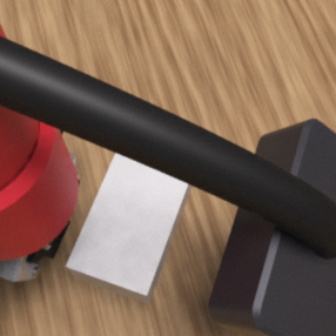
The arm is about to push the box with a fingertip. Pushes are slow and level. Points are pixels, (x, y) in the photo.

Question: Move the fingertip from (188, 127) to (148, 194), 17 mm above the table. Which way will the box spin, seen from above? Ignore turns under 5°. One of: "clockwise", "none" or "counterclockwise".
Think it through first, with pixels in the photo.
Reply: In the photo, it goes mostly down.
The center of mass is at (135, 220).
The push's line passes through the center of mass.
Pushing down, through the center of mass, slides it with almost no turn.
Answer: none
